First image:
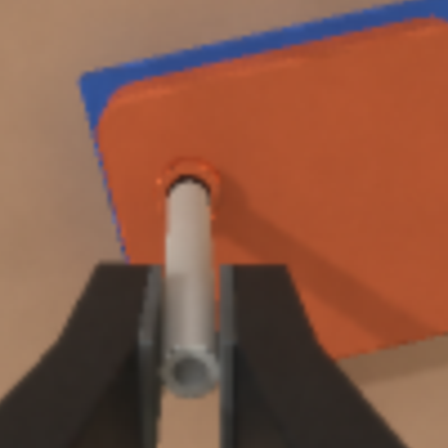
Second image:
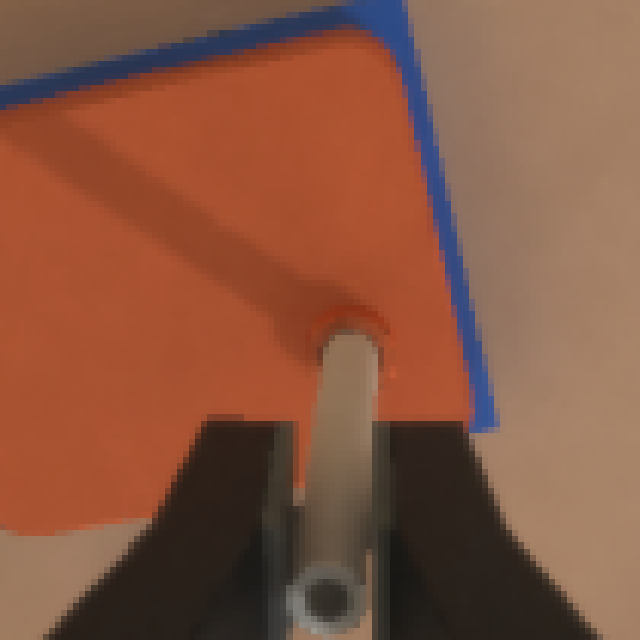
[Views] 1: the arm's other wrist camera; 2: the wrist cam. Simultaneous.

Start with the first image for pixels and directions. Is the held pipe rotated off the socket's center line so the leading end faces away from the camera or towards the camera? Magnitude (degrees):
0 deg

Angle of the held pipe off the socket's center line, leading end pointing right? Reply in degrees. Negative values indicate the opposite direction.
-1
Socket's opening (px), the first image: (188, 196)
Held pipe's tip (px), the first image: (188, 201)
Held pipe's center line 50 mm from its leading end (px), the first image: (189, 302)
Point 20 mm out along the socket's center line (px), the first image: (186, 229)
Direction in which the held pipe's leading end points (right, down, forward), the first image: [-0.02, -0.20, 0.98]
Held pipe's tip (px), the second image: (350, 357)
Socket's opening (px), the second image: (350, 359)
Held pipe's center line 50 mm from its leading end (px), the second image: (336, 500)
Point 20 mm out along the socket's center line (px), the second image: (349, 407)
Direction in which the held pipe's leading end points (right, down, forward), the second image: [0.02, -0.20, 0.98]
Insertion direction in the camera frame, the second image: [0.00, -0.20, 0.98]
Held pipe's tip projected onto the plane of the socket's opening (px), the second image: (350, 354)
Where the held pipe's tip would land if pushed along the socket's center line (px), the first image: (188, 199)
